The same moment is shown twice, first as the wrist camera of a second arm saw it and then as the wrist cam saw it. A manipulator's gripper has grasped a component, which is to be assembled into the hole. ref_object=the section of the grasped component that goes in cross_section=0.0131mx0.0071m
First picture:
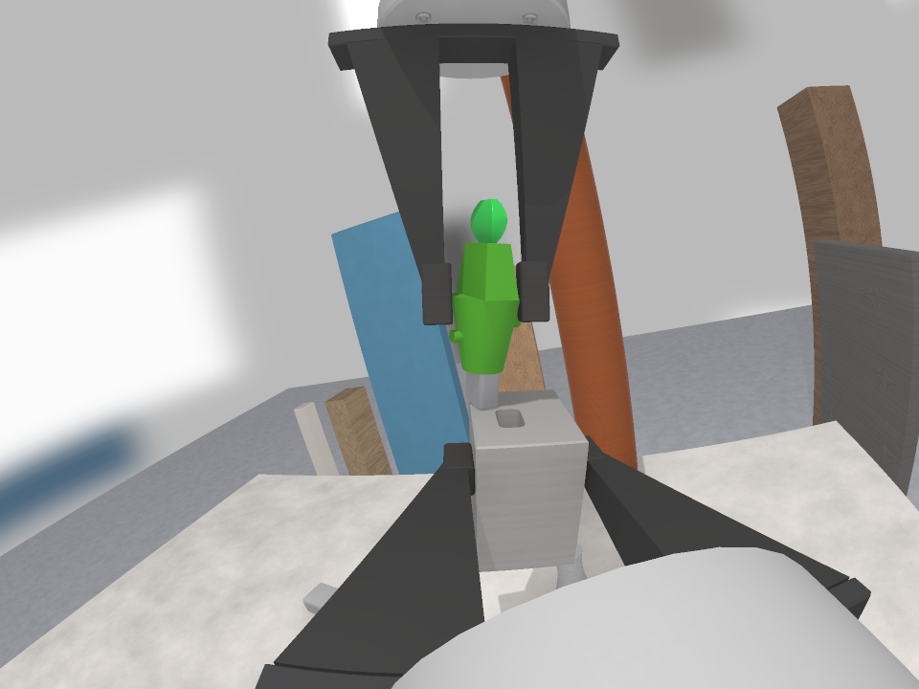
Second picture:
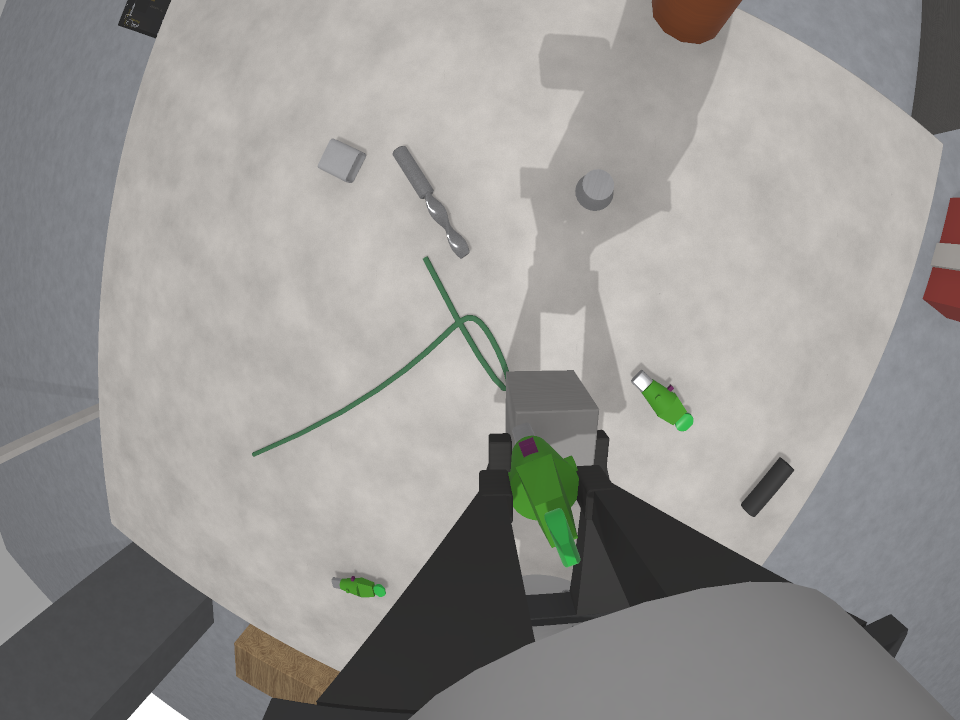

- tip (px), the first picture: [481, 402]
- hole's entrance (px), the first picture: [509, 418]
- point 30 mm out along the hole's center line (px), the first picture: [510, 320]
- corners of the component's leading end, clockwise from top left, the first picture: [464, 397], [482, 394], [498, 407], [479, 409]
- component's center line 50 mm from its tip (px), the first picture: [487, 247]
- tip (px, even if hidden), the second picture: [525, 438]
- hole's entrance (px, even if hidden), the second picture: [544, 468]
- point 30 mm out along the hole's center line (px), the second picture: [557, 515]
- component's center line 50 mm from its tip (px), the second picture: [555, 519]
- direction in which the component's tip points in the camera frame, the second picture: [-0.08, -0.29, 0.95]
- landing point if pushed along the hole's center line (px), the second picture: [525, 438]
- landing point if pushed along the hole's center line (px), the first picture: [481, 403]

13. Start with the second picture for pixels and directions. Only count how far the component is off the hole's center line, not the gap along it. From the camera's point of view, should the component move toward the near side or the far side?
Toward the far side.

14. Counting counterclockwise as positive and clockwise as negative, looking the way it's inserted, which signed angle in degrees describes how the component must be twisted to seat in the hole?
-20.4°

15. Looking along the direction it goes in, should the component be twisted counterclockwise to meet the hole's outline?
No.

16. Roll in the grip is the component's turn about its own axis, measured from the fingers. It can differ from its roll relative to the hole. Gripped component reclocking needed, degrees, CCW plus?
-20.3°

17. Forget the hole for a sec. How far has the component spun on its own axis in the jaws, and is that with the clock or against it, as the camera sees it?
20.3 degrees against the clock

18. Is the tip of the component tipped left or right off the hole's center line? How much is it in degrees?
left, 3.2 deg

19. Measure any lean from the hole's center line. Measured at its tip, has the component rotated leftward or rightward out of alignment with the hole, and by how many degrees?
Leftward, 3.2°

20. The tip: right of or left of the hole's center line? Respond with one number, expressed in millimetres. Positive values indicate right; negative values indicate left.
-3.9

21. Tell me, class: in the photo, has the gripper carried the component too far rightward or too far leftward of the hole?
It has carried it too far leftward.
